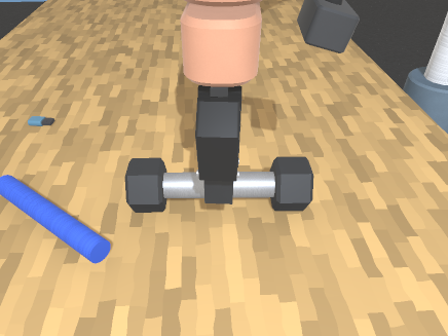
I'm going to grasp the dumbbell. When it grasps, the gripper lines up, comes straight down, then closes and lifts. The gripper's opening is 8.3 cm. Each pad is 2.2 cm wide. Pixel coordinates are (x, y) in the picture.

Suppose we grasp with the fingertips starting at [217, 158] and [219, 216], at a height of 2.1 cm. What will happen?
It's held firmly, and lifts cleanly.
